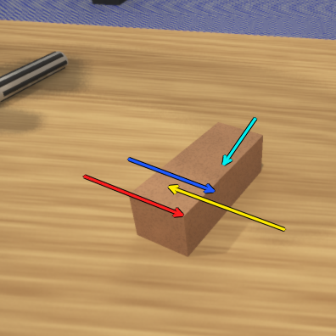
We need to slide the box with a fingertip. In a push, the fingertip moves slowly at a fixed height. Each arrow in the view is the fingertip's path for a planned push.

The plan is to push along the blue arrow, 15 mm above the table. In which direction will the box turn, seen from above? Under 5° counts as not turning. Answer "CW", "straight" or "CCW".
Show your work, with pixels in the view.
The push goes from [129, 159] to [212, 190].
In the view, it goes mostly right.
The center of mass is at [204, 181]. Projected to the push's height, it's at [204, 173].
The push's line passes below the center of mass.
Pushing right, below the center of mass, turns it counterclockwise.
Answer: CCW
